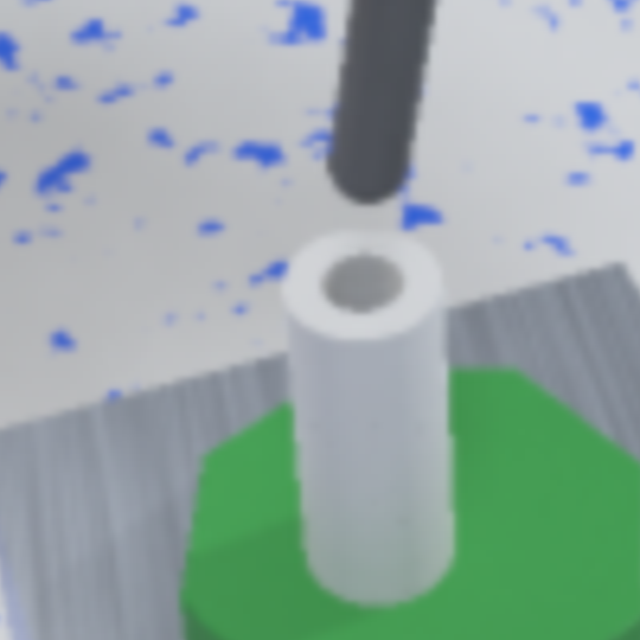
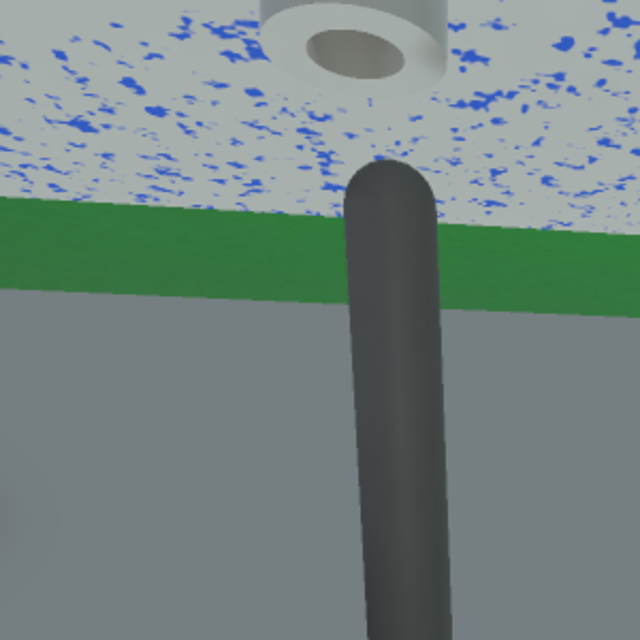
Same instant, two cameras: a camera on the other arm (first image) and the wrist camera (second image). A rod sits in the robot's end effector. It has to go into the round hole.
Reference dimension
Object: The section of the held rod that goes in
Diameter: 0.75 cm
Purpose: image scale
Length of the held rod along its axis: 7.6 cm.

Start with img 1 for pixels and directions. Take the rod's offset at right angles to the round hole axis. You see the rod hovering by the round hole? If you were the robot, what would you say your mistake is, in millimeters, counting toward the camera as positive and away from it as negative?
-2.6 mm
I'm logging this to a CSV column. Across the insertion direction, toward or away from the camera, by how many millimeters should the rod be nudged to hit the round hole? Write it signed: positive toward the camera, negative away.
2.6
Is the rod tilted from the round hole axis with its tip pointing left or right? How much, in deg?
left, 9.4 degrees
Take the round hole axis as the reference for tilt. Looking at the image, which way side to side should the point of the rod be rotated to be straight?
Right
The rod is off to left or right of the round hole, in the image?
Right
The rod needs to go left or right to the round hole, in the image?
Left
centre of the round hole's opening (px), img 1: (362, 282)
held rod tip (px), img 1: (363, 193)
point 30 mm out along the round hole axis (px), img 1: (345, 20)
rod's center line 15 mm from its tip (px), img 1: (383, 63)
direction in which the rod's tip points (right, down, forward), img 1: [-0.11, 0.84, 0.54]
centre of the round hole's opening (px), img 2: (355, 55)
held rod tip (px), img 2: (388, 161)
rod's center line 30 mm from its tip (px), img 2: (405, 524)
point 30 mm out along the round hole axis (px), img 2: (352, 428)
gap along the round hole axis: 8.3 mm
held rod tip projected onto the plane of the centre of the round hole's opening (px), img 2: (389, 56)
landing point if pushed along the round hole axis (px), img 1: (368, 263)
